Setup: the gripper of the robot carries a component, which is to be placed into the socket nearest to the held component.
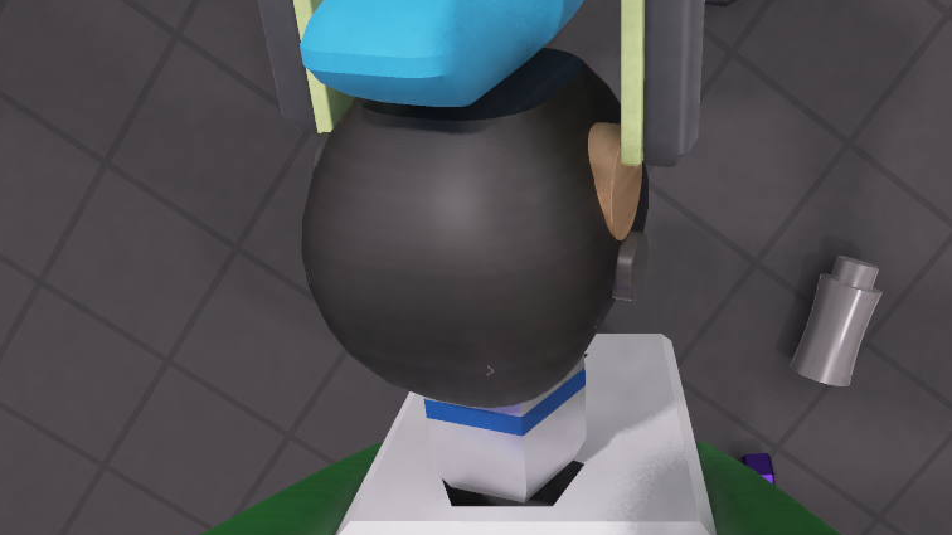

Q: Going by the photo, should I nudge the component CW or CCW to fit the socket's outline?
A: Nudge it 17° CCW.
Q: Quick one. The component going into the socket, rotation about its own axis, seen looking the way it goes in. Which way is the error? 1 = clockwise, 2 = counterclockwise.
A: 1
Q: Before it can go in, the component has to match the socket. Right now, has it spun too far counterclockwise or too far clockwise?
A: clockwise
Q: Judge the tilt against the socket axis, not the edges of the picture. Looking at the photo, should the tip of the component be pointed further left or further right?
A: It should be pointed further left.
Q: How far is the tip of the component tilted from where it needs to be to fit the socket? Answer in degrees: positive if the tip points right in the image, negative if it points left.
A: +2°
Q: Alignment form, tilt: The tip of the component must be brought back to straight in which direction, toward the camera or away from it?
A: The tip must be brought back 14° toward the camera.
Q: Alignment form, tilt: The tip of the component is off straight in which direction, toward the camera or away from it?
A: The tip is off straight by 14° away from the camera.
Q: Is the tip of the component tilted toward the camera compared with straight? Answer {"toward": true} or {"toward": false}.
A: {"toward": false}
